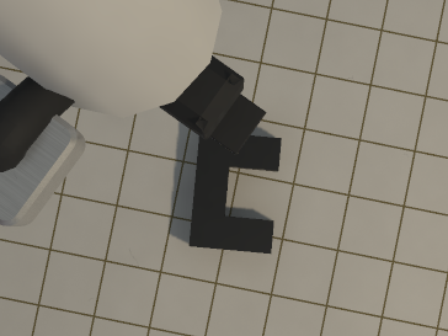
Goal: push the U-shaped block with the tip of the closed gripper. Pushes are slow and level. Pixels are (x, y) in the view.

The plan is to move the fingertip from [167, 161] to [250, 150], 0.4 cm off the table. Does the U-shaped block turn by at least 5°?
Yes
